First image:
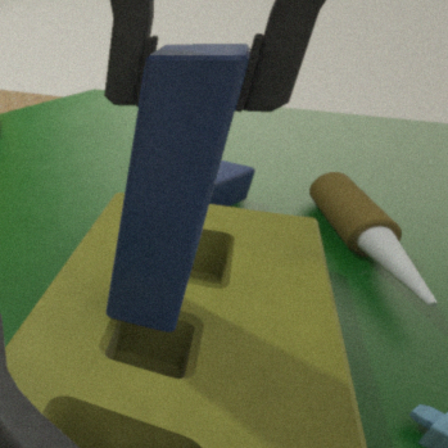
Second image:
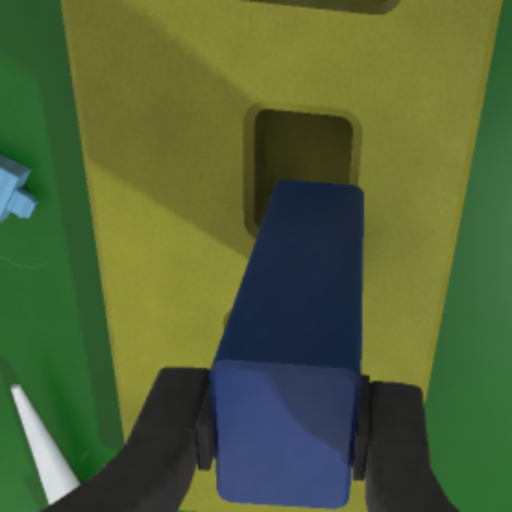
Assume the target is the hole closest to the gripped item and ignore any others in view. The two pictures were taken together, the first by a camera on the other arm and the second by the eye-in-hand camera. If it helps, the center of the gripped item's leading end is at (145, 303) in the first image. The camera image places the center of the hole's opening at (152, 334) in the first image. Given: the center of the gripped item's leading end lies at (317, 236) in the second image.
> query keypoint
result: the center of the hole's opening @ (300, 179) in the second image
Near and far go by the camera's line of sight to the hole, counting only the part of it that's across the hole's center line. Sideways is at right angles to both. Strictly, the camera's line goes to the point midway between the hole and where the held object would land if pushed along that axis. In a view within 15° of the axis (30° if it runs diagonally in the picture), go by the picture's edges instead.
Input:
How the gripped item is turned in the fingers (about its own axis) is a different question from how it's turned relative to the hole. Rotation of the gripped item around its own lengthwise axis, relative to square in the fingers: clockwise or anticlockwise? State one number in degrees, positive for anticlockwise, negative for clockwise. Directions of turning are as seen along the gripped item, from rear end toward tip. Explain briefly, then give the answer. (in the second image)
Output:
Across its tip, its midline runs from (277, 233) to (356, 240)
Square in the fingers, that would run from (277, 233) to (356, 240)
So it's rolled about 0°
So: 0
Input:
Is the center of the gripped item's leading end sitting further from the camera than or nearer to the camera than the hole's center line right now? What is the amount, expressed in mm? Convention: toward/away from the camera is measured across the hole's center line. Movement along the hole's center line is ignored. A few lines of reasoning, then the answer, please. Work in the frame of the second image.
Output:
The second image: tip at (317, 236), hole at (300, 179)
The first image: tip at (145, 303), hole at (152, 334)
Let g be the gap along the axis, d the offset away from the second image's camera, and s the offset to the right in the second image
s ≈ 5.9 mm
In the second image it looks 10.7 mm out along the axis: 0.34 g + 0.94 d - 0.06 s = 10.7
In the first image it looks 8.7 mm out along the axis: 0.8 g + 0.59 d + 0.11 s = 8.7
Solving: g = 1.9 mm, d = 11.1 mm
So: 11.1 mm further
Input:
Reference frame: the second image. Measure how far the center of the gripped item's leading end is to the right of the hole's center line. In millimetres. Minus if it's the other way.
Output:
+5.9
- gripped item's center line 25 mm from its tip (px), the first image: (161, 227)
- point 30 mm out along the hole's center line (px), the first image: (175, 238)
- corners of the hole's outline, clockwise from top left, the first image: (125, 301), (197, 318), (185, 376), (103, 352)
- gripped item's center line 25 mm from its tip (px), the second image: (308, 291)
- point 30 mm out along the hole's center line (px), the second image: (285, 237)
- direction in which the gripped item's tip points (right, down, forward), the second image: [0.01, -0.56, 0.83]
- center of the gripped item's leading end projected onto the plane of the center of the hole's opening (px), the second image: (318, 233)
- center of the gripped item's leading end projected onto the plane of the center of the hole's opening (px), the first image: (144, 308)
